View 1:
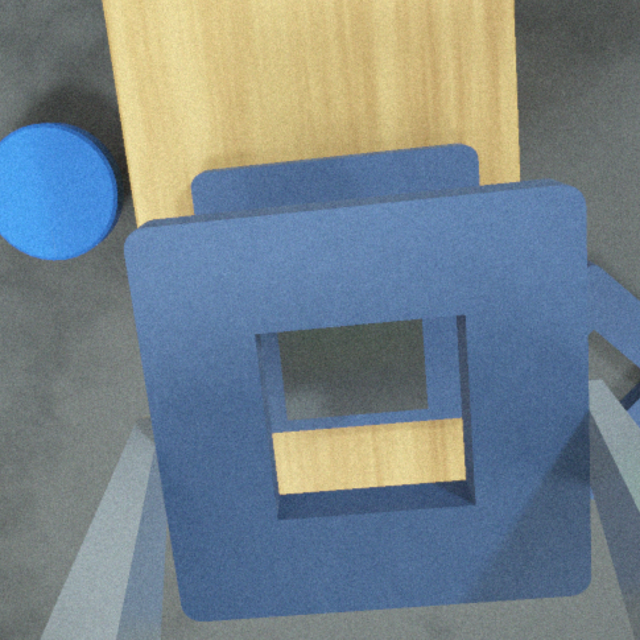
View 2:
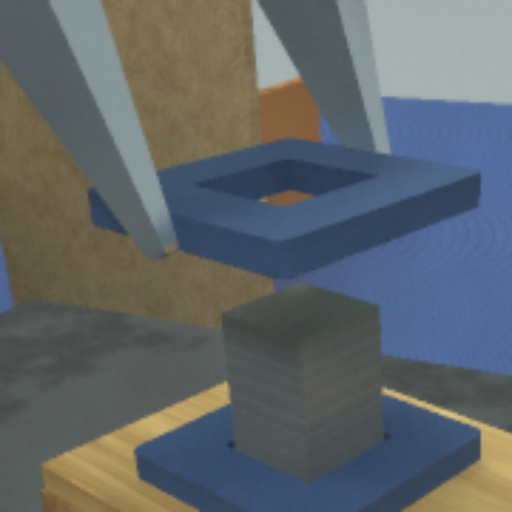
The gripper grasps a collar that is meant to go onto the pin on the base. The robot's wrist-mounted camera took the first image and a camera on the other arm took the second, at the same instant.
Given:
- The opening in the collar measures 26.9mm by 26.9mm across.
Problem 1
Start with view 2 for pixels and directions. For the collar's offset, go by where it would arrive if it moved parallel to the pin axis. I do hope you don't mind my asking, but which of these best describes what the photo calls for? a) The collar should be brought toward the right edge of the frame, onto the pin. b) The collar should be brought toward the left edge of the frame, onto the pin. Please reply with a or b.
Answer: a
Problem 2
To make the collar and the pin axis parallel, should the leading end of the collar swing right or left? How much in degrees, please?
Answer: left, 1 degree
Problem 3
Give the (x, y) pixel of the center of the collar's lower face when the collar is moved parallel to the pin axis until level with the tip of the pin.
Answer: (294, 309)
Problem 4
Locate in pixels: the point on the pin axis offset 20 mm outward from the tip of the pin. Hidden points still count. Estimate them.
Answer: (294, 217)
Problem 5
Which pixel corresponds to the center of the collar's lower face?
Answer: (288, 214)
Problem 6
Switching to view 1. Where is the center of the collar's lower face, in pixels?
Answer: (364, 400)
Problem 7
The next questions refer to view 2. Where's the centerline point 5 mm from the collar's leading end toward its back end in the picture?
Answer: (286, 190)
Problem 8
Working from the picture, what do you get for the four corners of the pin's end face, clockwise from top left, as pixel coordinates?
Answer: (220, 312), (301, 281), (379, 305), (299, 340)
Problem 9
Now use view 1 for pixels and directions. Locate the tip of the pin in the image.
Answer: (351, 348)
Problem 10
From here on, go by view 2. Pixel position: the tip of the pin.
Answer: (300, 308)
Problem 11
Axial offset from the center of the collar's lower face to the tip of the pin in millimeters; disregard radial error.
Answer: 20.6 mm
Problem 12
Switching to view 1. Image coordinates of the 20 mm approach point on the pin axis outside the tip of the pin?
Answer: (357, 393)
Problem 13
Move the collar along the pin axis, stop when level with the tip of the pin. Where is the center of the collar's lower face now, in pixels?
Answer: (356, 352)
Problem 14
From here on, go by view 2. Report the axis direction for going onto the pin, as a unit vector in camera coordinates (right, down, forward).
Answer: [0.02, 0.89, 0.45]
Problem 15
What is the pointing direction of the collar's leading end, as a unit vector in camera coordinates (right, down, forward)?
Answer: [0.03, 0.89, 0.45]
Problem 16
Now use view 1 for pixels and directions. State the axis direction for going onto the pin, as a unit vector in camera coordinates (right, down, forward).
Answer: [0.05, -0.24, 0.97]
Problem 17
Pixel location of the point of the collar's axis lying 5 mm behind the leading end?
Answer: (366, 415)
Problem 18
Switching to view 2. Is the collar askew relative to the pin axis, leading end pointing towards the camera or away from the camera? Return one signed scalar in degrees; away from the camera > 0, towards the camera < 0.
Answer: 0
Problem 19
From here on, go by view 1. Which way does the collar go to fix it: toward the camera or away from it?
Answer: Toward the camera, 1.0 mm.
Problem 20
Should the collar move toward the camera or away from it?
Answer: toward
